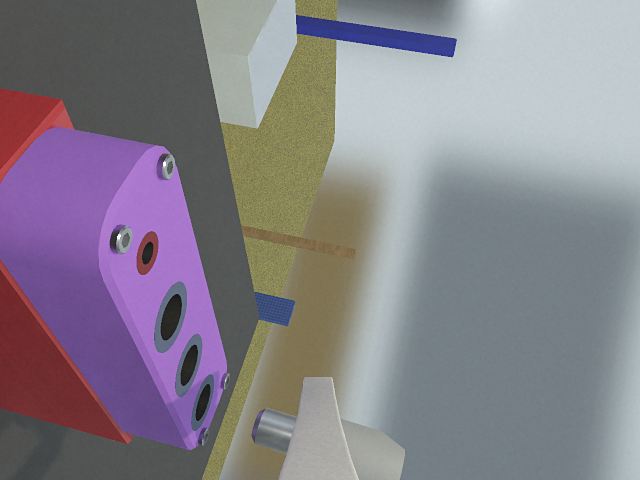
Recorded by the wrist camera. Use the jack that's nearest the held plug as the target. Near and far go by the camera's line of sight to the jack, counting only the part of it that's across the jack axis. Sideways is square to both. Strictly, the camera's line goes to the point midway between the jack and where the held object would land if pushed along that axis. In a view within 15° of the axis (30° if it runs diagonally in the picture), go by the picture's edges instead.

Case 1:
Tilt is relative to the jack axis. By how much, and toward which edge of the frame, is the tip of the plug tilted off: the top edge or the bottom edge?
2° toward the top edge

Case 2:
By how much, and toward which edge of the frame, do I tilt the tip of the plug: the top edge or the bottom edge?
2° toward the bottom edge

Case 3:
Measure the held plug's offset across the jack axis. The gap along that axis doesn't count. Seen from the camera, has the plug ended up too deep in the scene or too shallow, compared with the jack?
Too shallow

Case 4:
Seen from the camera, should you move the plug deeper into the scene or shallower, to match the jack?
Deeper

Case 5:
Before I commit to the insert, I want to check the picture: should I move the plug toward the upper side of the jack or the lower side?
Move it toward the upper side in the picture.

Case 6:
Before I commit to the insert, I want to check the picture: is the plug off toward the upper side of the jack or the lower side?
It's off toward the lower side in the picture.

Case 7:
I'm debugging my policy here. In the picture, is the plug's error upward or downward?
Downward
